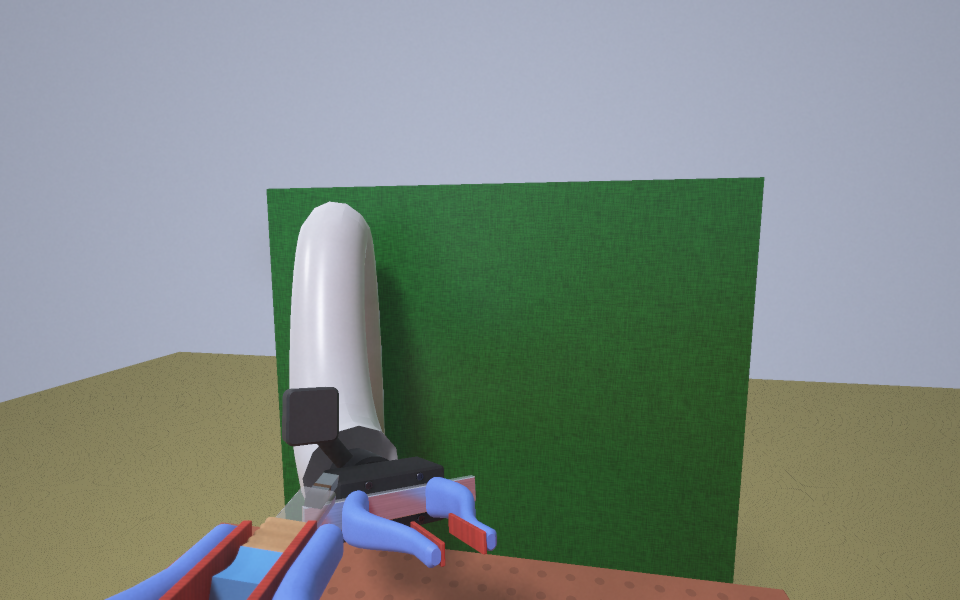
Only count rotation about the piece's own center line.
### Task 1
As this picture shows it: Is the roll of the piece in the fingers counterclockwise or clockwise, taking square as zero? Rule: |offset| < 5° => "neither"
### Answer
clockwise

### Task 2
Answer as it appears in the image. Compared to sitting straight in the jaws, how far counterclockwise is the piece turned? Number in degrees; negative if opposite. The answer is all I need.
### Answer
-10
